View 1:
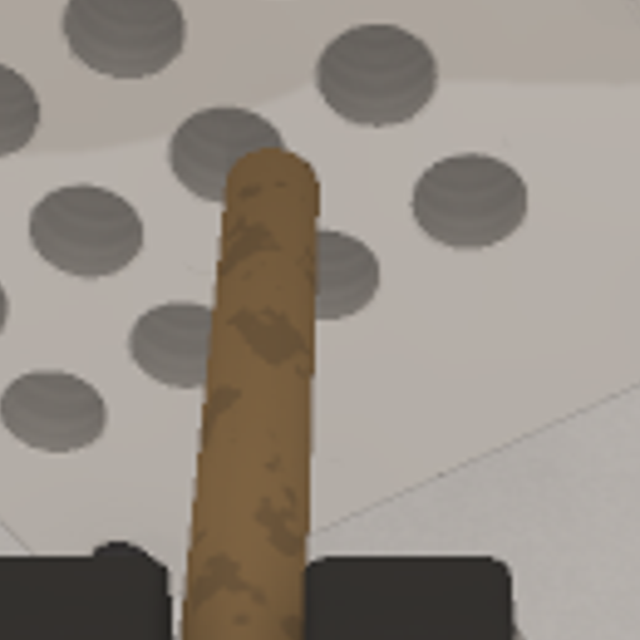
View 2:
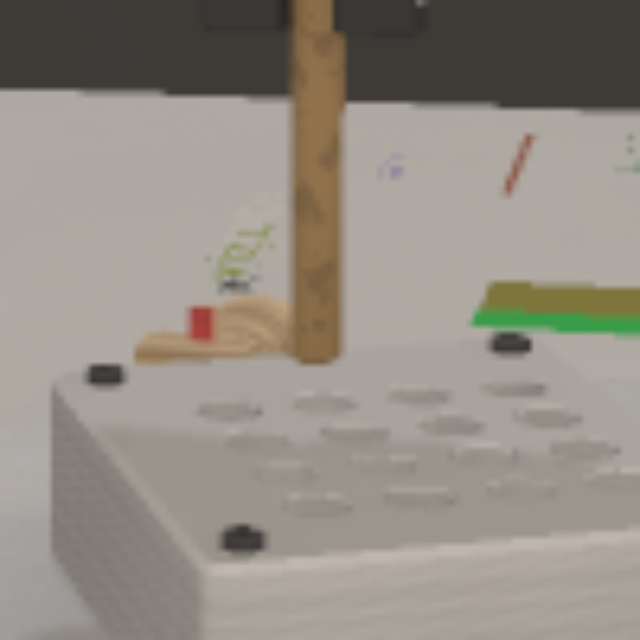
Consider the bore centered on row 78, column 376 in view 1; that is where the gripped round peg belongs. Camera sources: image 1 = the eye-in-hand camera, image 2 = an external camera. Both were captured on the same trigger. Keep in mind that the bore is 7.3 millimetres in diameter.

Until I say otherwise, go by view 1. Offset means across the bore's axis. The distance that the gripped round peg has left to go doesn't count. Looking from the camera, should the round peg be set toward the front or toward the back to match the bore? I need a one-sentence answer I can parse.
It should be set toward the front.

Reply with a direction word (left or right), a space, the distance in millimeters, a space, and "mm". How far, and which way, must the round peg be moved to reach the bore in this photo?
right 5.8 mm

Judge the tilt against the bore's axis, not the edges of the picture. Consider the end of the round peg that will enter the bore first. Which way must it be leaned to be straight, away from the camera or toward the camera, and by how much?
Toward the camera, 2°

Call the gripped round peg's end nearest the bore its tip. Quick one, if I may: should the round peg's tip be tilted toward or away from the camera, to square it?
Toward

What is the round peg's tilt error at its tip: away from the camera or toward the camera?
The tip is off by 2° away from the camera.
